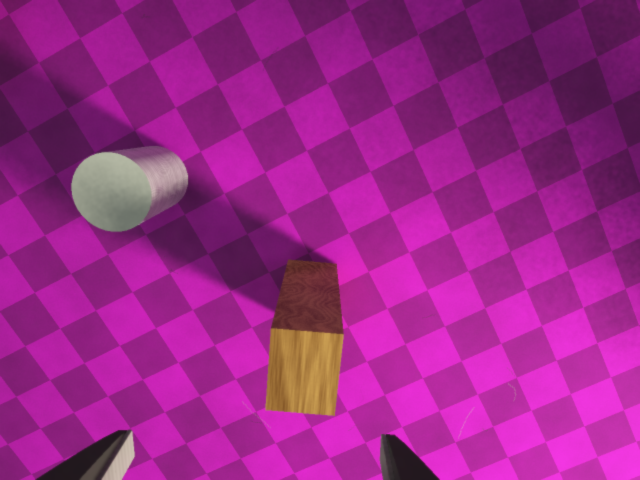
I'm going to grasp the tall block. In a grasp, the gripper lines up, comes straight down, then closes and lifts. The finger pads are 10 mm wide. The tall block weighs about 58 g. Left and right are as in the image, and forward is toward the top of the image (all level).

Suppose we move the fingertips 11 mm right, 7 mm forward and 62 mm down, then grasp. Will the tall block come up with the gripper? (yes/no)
yes

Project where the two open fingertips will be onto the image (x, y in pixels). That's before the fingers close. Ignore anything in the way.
[213, 335] and [388, 338]

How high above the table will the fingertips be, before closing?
70 mm

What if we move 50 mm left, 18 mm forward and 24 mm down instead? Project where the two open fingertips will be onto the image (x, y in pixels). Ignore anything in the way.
[17, 352] and [234, 356]

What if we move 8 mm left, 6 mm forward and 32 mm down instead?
[144, 370] and [348, 374]

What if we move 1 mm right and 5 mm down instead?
[142, 433] and [381, 437]
